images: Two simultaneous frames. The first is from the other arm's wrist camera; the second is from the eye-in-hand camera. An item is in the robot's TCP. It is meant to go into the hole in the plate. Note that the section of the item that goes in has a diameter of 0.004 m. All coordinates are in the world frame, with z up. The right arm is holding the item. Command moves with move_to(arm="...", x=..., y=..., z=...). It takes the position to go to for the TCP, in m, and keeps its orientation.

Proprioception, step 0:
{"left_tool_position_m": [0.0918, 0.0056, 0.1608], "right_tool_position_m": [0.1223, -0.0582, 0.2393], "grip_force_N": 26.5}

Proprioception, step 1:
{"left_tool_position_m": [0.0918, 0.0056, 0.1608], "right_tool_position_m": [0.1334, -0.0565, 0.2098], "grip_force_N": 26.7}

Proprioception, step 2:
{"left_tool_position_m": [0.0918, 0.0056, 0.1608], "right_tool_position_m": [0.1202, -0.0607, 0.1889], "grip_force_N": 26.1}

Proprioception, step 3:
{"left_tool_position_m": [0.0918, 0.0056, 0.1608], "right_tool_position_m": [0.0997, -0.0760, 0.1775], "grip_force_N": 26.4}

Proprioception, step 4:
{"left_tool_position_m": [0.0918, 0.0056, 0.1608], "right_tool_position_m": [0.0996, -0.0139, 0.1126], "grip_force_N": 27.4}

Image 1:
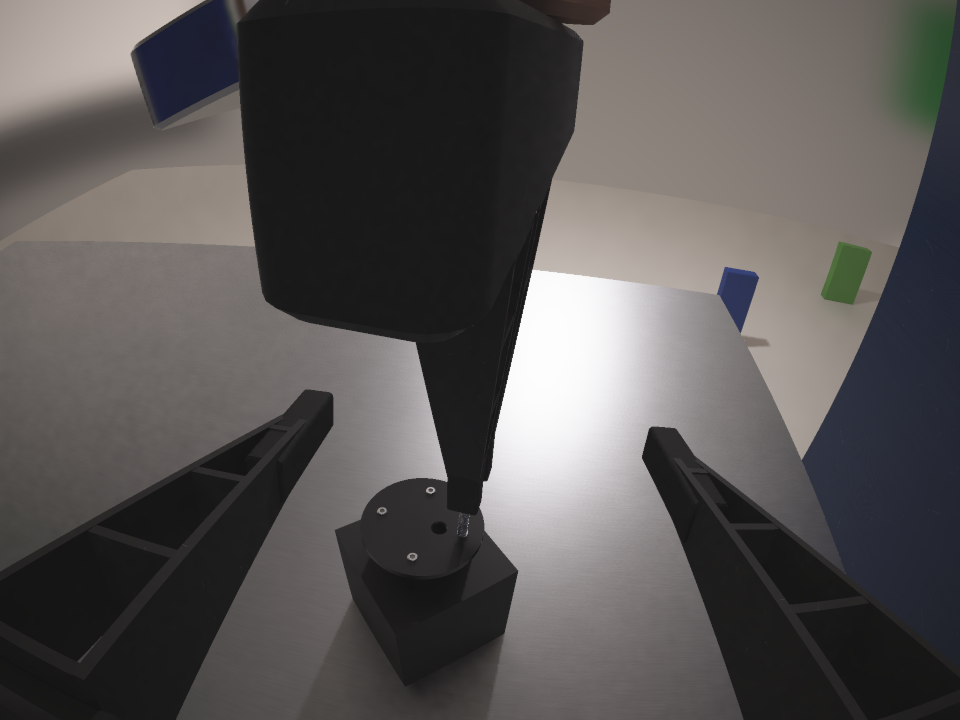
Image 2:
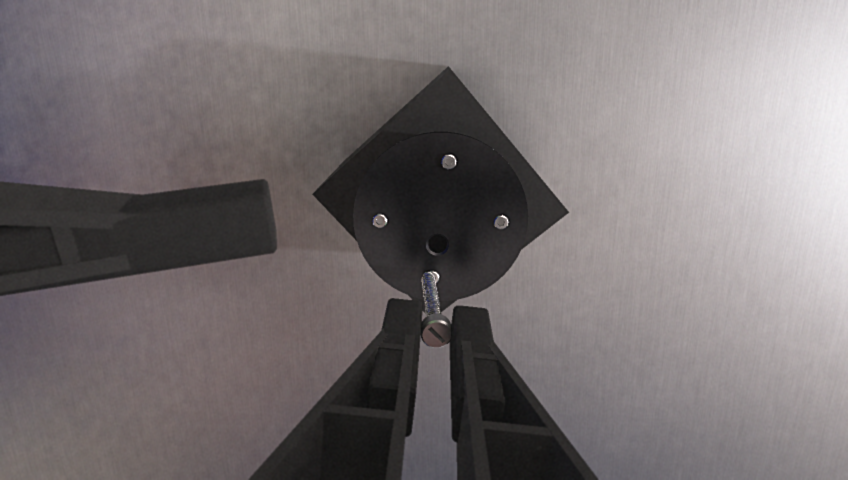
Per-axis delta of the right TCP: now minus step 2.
[-0.0206, 0.0468, -0.0763]
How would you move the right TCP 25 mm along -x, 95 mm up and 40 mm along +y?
move_to(arm="right", x=0.0746, y=0.0261, z=0.2076)
